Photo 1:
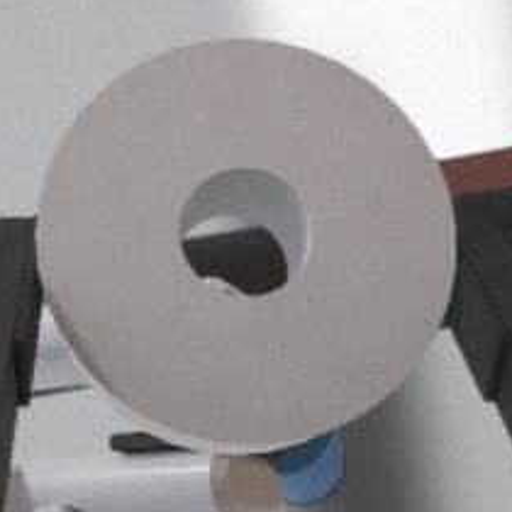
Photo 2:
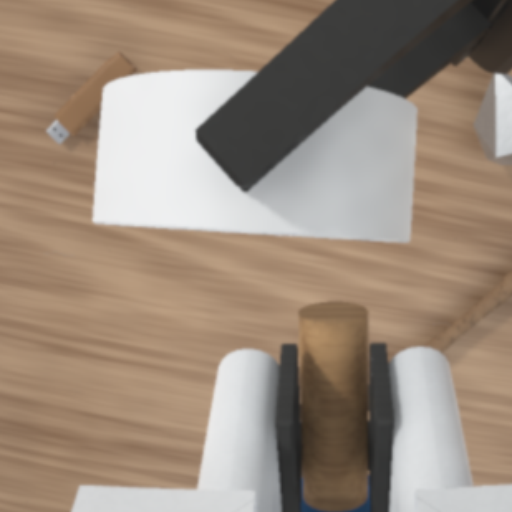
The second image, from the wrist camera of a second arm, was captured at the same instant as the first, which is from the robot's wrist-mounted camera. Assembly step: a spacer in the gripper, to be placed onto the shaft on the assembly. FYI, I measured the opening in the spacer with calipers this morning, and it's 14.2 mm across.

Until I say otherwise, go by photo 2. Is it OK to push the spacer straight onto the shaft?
No. Swing the spacer's rear end 5° to the left and 12° toward the viewer, pivoting on its leading end. Move the spacer 11.4 mm to the right. Then guide it straight on.
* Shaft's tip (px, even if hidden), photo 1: [252, 380]
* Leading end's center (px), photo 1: [230, 270]
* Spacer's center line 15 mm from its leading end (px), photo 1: [242, 239]
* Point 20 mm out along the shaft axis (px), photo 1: [231, 346]
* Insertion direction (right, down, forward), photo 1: [0.22, 0.31, 0.92]
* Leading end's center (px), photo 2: [251, 233]
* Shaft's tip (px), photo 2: [333, 311]
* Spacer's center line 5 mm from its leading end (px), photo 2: [253, 197]
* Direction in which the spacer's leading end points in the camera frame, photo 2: [-0.06, 1.00, -0.01]
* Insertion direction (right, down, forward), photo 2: [0.02, 0.98, 0.21]
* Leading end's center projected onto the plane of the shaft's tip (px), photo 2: [254, 314]
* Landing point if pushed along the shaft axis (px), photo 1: [242, 296]

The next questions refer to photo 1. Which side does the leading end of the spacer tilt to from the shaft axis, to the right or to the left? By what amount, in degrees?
Left, 13°

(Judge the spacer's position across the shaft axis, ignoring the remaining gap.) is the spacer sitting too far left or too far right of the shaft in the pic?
too far left

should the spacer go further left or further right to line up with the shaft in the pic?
further right
